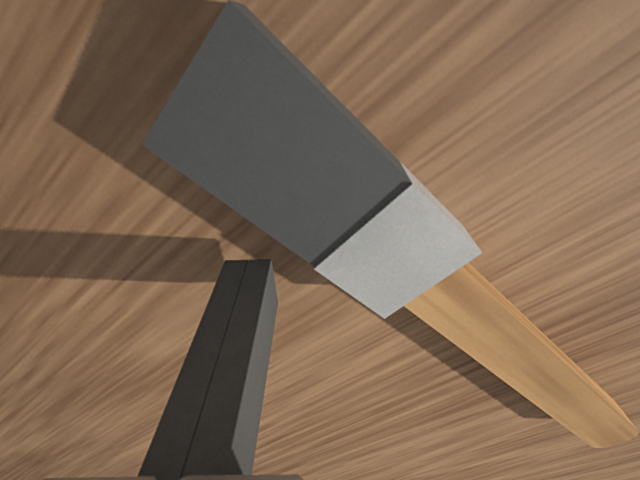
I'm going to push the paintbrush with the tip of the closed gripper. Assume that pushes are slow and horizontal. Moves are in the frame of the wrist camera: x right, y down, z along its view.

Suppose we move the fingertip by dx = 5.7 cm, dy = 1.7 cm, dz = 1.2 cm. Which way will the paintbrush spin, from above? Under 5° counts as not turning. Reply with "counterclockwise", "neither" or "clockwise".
neither

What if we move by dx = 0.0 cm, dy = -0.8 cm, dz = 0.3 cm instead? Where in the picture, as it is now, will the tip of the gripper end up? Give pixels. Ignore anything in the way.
(255, 250)

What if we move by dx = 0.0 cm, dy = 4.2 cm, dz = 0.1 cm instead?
(254, 432)
